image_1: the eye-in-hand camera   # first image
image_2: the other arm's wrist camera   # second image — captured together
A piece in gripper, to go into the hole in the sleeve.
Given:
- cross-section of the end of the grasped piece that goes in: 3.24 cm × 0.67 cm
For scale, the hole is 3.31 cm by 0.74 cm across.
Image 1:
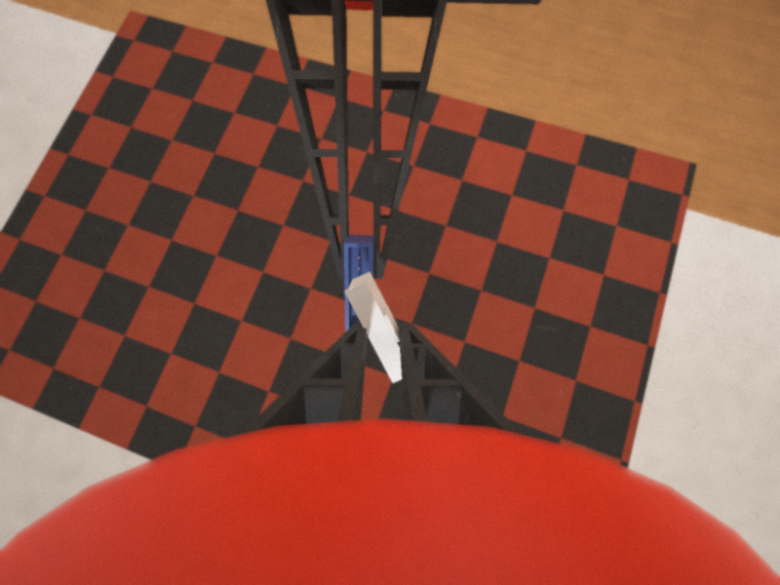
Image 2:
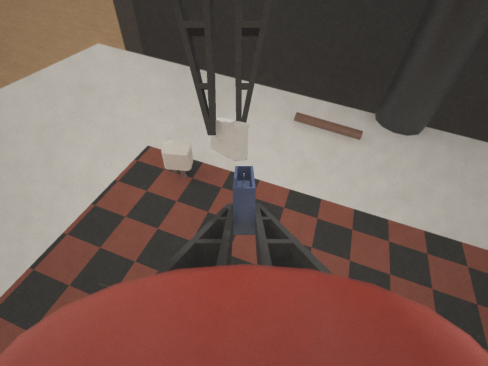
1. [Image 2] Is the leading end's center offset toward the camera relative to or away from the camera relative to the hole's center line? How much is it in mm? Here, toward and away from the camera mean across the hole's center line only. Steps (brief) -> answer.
Image 2: leading end at (227, 153), hole at (244, 175)
Image 1: leading end at (381, 315), hole at (358, 291)
Let g be the gap along the axis, d the offset away from image 2's camera, and s the offset to the right in image 2
s ≈ -8.4 mm
In image 2 it looks 11.2 mm out along the axis: 0.95 g + 0.31 d + 0.01 s = 11.2
In image 1 it looks 6.5 mm out along the axis: 0.27 g + 0.93 d + 0.25 s = 6.5
Solving: g = 9.8 mm, d = 6.4 mm
Answer: Away, 6.4 mm
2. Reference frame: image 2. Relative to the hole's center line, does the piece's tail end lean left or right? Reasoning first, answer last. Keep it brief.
Leading end at (227, 153)
10 mm back along its center line: (227, 134)
If it were straight, that would be at (227, 134)
The difference has a component of 0.6 px right
At about 1.98 px/mm, that's 0.6 / 1.98 = 0.3 mm
Its tail end leans asin(0.3 / 10) = 2° that way, so its leading end points left
Answer: Right
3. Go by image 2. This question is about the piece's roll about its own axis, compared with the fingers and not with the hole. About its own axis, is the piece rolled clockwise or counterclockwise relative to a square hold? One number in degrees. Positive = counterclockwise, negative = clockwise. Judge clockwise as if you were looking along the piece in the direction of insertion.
+26
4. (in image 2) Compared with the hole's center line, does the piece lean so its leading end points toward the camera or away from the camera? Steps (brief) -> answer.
If it were straight, the piece would be seen about 77° from end-on
It's seen about 78° from end-on
Its tail end leans 78 - 77 = 1° away from the camera, so its leading end points toward the camera
Answer: Toward
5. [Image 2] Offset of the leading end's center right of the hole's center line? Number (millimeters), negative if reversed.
-8.4
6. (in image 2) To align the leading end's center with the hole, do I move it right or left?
Right
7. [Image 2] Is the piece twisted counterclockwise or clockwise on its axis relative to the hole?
Counterclockwise
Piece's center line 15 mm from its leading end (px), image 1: (380, 332)
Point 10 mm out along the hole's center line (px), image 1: (356, 299)
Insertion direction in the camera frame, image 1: [-0.01, -0.26, 0.96]
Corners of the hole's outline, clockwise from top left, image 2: (237, 166), (250, 166), (252, 187), (235, 187)
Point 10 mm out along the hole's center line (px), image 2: (244, 156)
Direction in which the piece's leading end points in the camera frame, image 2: [-0.03, 0.95, 0.31]
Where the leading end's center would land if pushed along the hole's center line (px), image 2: (227, 171)
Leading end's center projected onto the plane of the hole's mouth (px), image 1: (381, 307)
